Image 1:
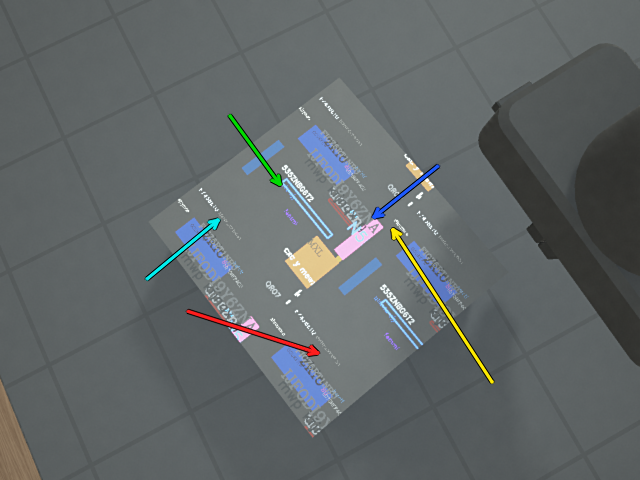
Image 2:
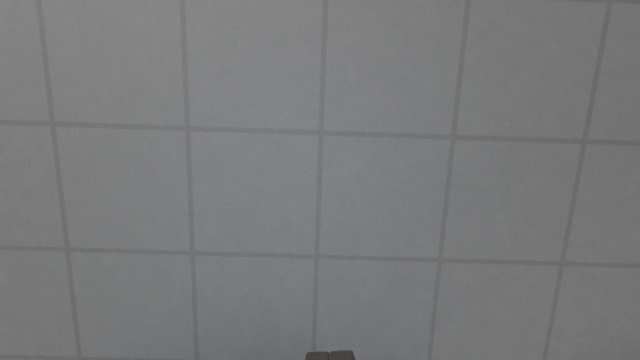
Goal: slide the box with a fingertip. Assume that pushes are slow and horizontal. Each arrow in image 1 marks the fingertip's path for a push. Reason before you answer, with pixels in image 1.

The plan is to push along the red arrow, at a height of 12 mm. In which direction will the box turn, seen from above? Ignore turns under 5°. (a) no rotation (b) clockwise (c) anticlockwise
Center of mass: [326, 253]
Path: [188, 311] to [317, 352]
Looking along the push, its line passes 45 mm right of the center of mass.
Pushing on the right turns it counterclockwise.
Answer: c
